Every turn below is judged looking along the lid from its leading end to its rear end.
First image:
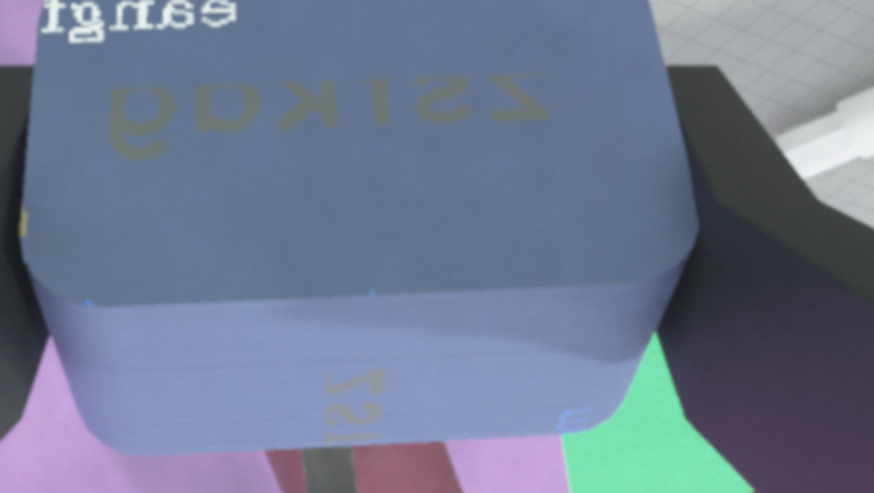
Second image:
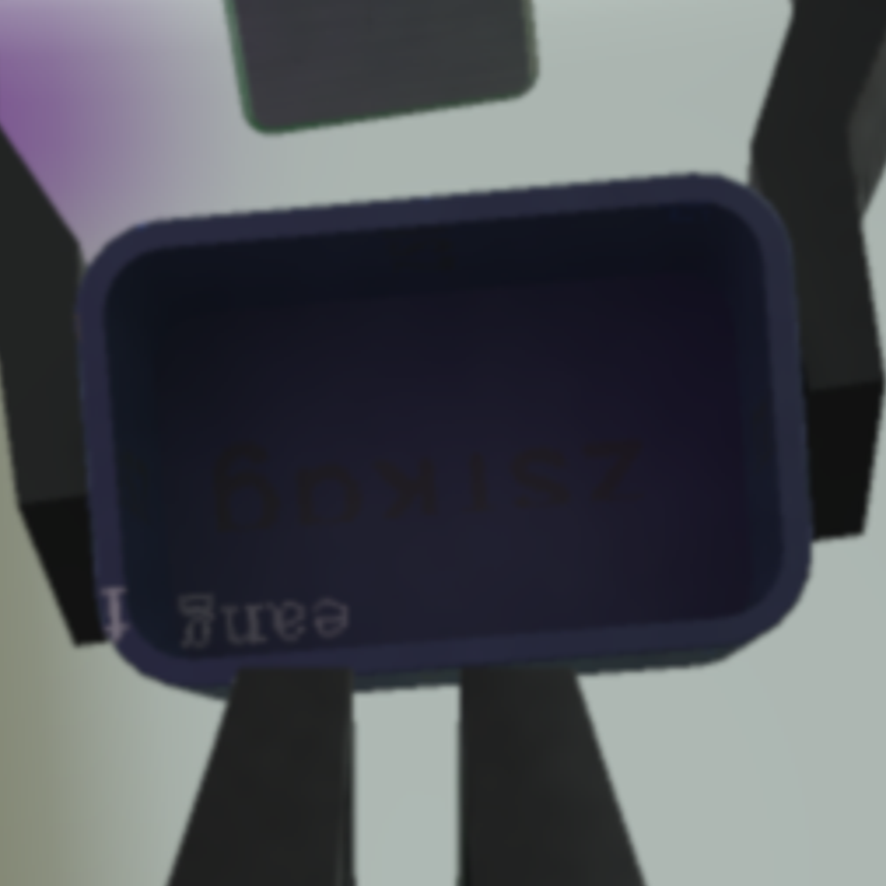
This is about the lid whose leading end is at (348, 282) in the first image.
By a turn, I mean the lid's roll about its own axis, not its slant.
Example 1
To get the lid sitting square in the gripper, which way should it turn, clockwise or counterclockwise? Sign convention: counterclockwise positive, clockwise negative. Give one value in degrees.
4
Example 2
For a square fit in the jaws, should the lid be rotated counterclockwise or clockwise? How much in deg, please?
4° counterclockwise
